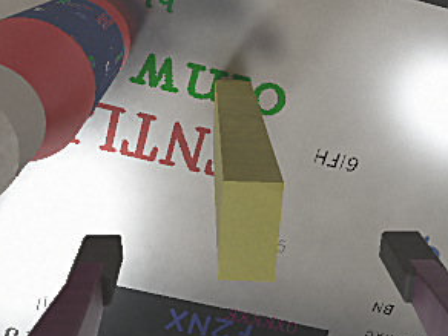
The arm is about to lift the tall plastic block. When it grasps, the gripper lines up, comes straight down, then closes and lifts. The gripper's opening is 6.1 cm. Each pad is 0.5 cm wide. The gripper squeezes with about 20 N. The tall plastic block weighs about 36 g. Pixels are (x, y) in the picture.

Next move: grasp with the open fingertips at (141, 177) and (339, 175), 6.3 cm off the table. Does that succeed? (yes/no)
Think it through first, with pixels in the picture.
Way in: clear.
The fingers overlap it by 2.4 cm from their tips.
Width at the pads: 1.5 cm
Once gripped, the pads press on it head-on.
Weight: about 36 g
Center of mass: (238, 157), 0.3 cm horizontally from the middle of where it's gripped
The pads can hold that.
Answer: yes
